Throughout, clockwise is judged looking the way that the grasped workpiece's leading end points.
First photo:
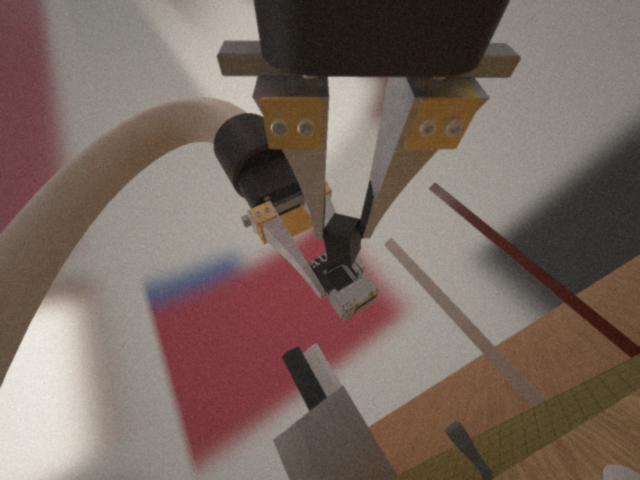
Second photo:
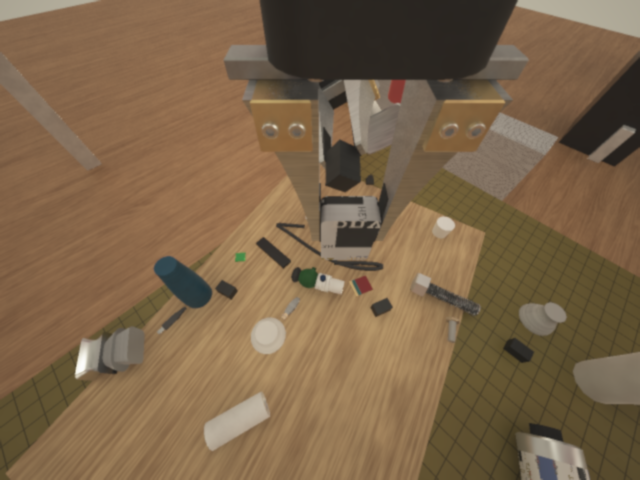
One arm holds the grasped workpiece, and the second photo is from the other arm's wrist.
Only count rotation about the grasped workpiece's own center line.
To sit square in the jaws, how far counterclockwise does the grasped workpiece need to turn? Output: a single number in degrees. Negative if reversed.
27.9
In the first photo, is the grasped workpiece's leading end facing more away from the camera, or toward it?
away
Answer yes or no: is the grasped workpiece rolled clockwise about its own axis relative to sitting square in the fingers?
yes
